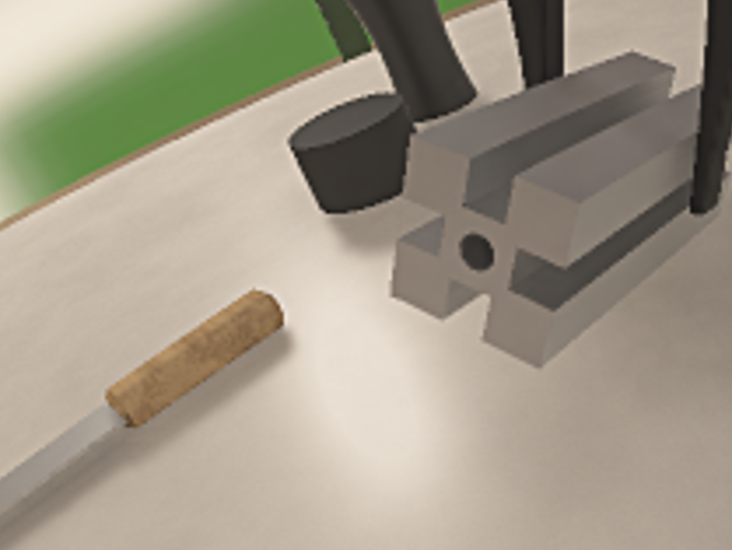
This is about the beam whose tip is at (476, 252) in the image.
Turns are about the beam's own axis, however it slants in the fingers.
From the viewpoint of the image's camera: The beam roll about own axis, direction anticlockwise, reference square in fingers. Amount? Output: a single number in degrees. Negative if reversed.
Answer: -10
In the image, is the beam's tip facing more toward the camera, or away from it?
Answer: Toward
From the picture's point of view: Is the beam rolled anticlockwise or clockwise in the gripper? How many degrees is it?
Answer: Clockwise, 10°
